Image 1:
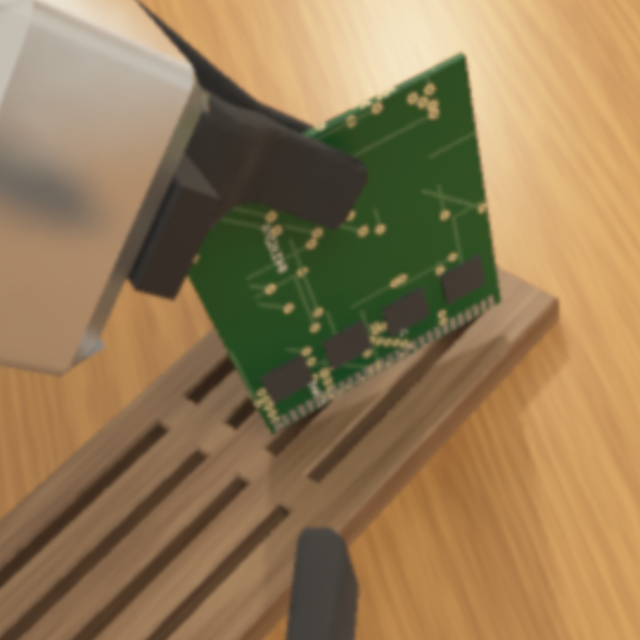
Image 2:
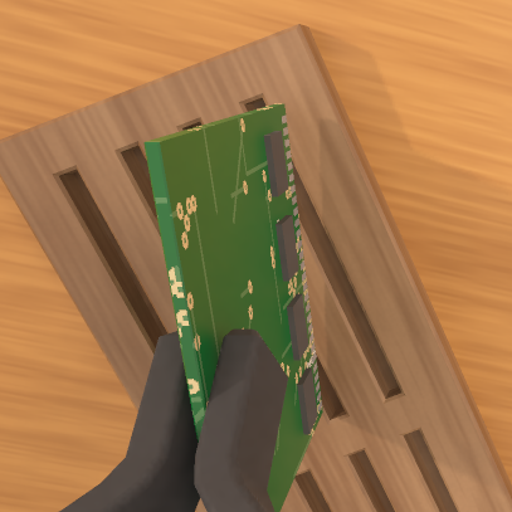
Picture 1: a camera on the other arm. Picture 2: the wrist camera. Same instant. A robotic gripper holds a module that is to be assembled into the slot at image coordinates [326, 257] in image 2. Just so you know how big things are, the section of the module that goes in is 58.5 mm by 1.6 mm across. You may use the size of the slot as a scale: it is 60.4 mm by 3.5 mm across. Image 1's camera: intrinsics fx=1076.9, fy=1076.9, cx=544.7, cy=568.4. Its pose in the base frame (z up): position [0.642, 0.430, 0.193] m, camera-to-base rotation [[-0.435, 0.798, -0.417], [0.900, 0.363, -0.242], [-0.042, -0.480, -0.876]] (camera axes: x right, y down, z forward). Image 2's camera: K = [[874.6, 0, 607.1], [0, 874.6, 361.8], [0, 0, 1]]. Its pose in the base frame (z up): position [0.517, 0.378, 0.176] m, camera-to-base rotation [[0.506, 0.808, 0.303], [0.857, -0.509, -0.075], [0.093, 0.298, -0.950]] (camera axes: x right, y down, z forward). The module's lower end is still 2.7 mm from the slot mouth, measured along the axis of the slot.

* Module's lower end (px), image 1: (387, 364)
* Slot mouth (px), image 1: (404, 382)
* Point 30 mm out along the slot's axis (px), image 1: (380, 285)
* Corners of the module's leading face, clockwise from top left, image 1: (272, 427), (494, 300), (498, 304), (275, 433)
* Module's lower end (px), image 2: (300, 267)
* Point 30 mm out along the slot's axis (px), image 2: (286, 292)
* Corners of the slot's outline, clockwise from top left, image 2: (243, 104), (261, 97), (401, 393), (385, 400)
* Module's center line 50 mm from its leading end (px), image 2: (228, 356)
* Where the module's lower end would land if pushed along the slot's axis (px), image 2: (304, 264)
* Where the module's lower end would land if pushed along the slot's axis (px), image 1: (389, 372)
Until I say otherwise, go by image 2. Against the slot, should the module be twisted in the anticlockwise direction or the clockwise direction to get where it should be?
anticlockwise
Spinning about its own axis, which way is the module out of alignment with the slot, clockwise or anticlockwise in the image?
It's out clockwise.
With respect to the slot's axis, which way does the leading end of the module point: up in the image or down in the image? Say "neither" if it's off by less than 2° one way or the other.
Up
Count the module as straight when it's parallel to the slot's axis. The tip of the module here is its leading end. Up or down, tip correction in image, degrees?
Down 3°
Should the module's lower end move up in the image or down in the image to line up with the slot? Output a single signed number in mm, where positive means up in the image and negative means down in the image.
+1.2
